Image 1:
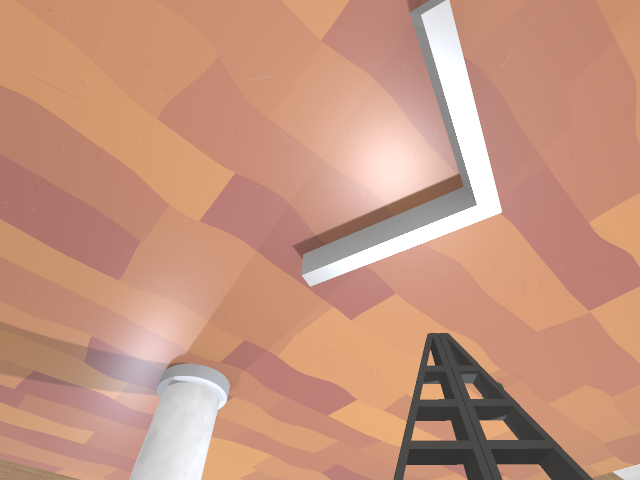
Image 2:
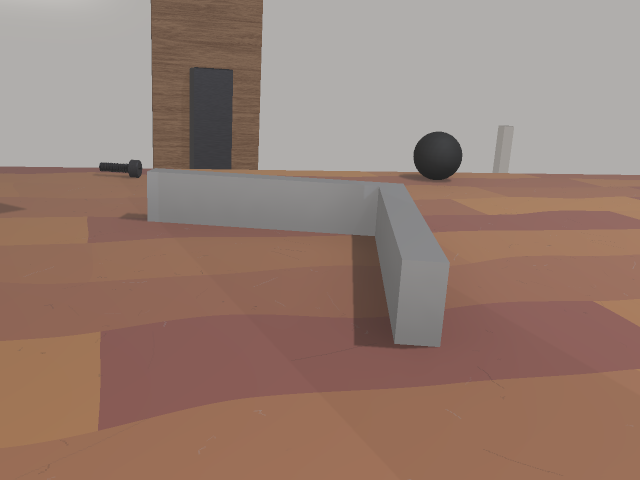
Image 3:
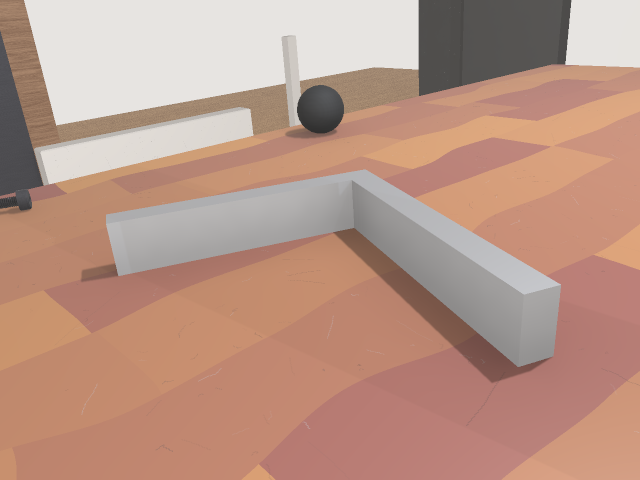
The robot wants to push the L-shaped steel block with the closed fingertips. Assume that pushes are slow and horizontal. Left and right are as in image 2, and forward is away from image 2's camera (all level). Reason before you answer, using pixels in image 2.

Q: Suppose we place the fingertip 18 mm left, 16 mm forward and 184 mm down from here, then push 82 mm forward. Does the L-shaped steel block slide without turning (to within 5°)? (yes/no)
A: Center of mass: (330, 221)
Path: (194, 229) to (219, 201)
Looking along the push, its line passes 73 mm left of the center of mass.
Pushing on the left turns it clockwise.
Answer: no
